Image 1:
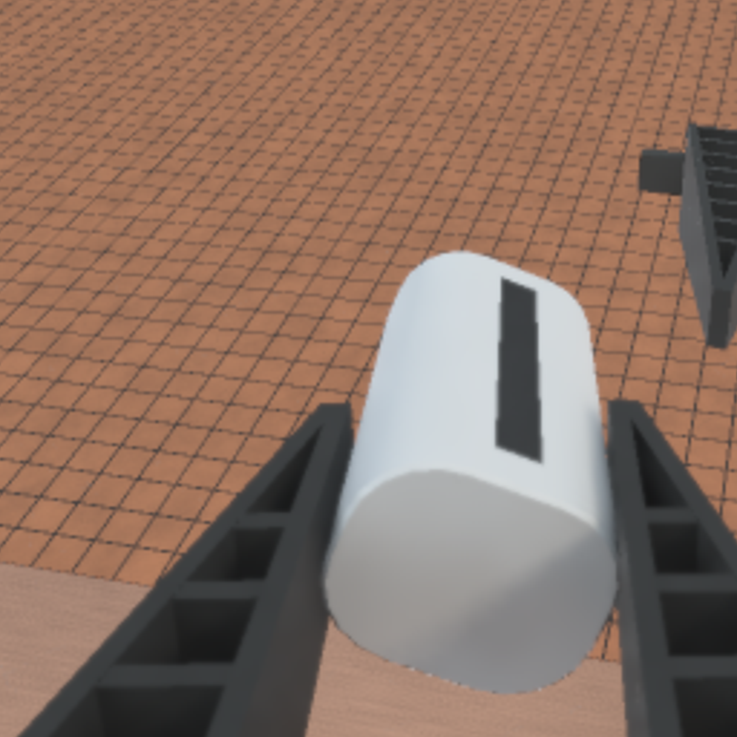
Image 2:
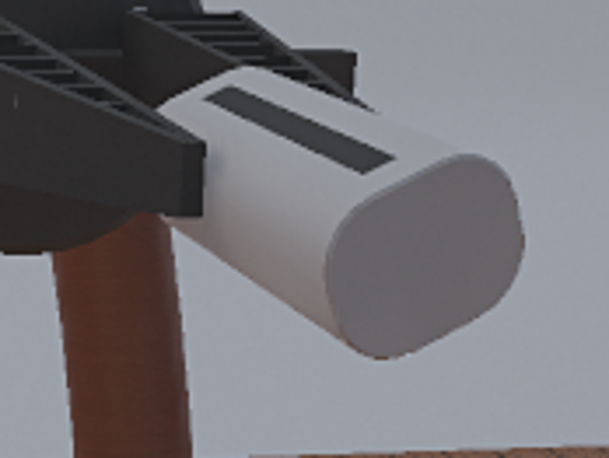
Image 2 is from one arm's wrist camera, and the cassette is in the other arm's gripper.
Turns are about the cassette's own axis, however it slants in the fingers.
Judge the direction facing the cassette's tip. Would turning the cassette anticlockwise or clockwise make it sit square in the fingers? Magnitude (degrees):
23.8 degrees clockwise
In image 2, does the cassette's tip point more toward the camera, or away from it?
toward
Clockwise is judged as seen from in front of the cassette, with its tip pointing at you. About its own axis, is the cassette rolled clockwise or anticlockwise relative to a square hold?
anticlockwise
